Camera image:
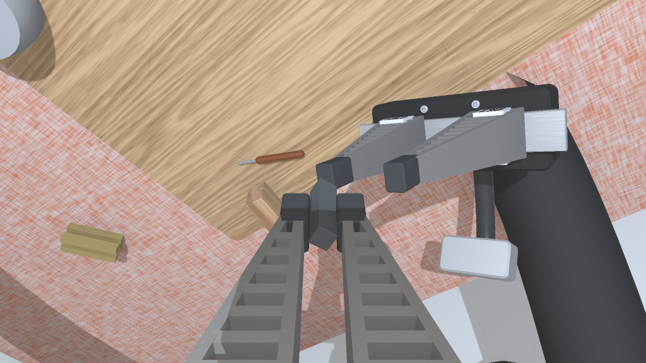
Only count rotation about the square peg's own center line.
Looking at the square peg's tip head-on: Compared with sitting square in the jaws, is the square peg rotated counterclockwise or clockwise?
counterclockwise
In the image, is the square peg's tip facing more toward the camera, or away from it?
away
